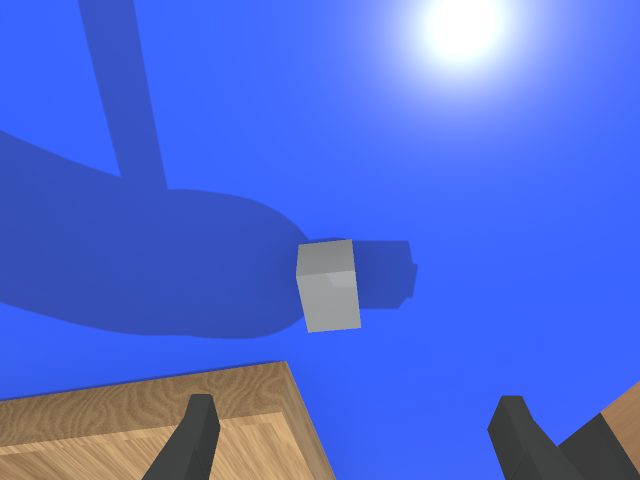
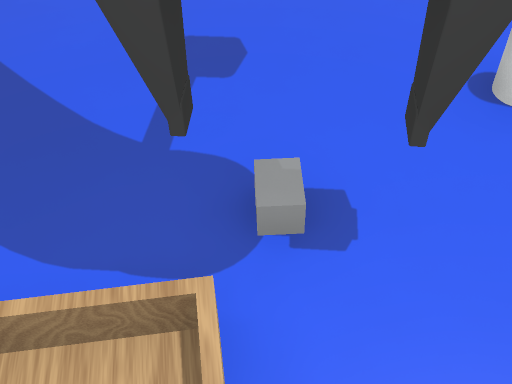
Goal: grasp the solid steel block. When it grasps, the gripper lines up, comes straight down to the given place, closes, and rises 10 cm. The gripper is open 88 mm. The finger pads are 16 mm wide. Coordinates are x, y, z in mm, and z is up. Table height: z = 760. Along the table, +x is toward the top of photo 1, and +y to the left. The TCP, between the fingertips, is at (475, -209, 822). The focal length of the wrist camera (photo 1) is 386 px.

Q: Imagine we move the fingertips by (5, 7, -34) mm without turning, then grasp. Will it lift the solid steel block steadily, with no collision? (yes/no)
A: no
